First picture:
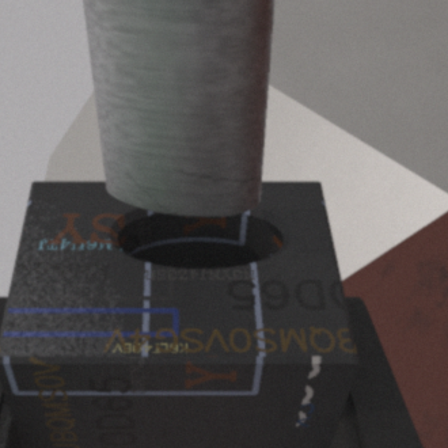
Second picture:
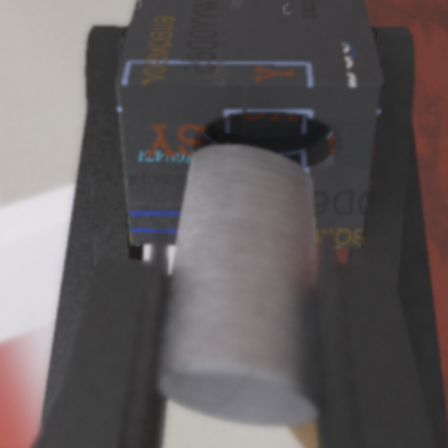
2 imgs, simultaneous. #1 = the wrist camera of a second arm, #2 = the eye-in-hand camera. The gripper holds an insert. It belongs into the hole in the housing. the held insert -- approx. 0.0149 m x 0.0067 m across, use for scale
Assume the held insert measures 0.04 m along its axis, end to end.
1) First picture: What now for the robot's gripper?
Tilt the insert's back end 4.0° to the near side, pivoting on its tip. Roll it 13.1° counterclockwise, as seen from its back end. Shift the insert 1.9 mm right. Then push it straight in.
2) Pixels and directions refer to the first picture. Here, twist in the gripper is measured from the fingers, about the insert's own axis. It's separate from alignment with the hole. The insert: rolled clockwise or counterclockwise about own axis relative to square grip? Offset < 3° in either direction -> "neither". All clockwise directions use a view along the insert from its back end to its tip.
Clockwise
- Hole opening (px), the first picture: (200, 232)
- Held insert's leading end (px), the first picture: (182, 198)
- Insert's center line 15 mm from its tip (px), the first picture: (177, 42)
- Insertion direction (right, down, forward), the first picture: [0.00, 0.64, 0.77]
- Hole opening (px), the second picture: (267, 146)
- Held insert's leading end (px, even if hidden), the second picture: (252, 170)
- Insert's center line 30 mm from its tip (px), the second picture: (242, 326)
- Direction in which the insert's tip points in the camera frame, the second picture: [0.06, -0.58, 0.81]
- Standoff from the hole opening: 4.8 mm
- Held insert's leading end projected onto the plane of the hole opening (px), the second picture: (252, 149)
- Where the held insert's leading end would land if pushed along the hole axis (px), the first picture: (181, 235)
